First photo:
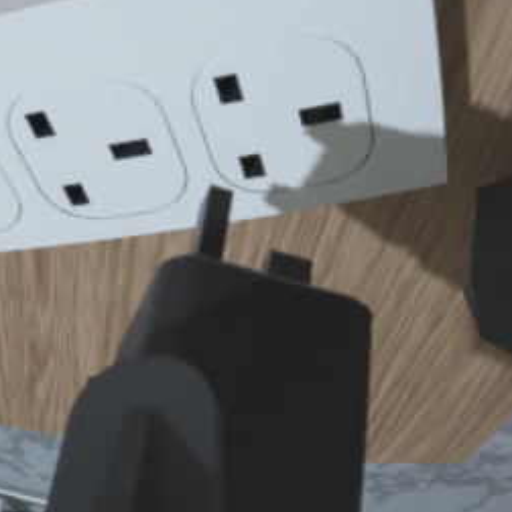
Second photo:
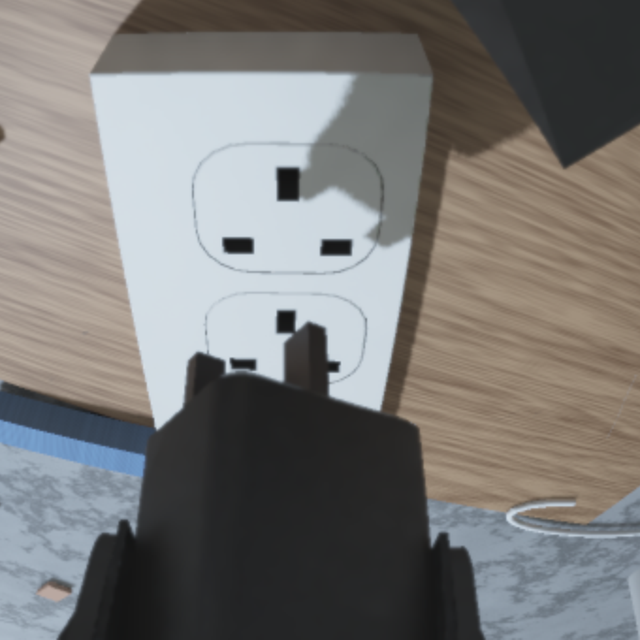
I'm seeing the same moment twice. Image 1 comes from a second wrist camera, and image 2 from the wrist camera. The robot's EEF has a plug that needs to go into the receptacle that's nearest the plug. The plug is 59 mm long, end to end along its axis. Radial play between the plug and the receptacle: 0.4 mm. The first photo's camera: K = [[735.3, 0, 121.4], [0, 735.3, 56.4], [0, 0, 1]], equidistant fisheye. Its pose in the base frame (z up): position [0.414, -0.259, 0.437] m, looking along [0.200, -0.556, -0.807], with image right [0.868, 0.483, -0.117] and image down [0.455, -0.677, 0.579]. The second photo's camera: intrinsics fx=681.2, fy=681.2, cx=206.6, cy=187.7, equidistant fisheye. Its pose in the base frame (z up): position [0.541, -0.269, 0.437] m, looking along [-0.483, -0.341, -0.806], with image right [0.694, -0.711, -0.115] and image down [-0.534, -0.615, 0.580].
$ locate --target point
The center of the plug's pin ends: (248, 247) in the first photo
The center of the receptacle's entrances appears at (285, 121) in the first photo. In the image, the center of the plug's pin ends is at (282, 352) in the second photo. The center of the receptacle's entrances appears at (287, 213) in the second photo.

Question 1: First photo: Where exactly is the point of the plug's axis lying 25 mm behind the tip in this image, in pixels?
(229, 373)
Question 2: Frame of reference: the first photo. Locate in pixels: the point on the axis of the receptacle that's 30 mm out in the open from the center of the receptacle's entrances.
(293, 230)
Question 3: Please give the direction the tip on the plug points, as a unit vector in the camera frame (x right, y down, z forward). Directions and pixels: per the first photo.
[0.22, -0.63, 0.74]
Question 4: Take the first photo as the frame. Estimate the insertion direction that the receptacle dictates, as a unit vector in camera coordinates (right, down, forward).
[0.12, -0.58, 0.81]
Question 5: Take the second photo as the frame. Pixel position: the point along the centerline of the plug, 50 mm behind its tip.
(278, 619)
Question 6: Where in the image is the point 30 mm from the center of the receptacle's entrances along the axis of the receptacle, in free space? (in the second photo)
(283, 313)
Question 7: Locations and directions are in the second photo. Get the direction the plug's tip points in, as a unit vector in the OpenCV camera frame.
[0.07, -0.68, 0.73]
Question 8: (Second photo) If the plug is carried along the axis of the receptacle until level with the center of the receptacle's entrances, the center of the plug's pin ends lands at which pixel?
(287, 242)
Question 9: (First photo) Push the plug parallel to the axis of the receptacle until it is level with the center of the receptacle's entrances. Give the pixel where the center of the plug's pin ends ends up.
(247, 128)
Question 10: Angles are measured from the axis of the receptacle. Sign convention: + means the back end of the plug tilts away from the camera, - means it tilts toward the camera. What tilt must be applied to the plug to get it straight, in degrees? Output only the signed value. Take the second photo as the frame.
-7.3
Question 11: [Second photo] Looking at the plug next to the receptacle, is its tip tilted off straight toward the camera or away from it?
Its tip is tilted off toward the camera.
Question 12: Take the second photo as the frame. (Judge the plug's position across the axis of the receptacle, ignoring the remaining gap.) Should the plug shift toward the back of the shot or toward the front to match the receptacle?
Toward the front
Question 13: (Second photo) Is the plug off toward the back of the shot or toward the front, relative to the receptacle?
Toward the back
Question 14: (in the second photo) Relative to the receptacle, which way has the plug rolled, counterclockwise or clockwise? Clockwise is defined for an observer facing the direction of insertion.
Clockwise
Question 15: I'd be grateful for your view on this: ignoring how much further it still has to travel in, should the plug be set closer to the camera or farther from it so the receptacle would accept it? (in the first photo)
closer
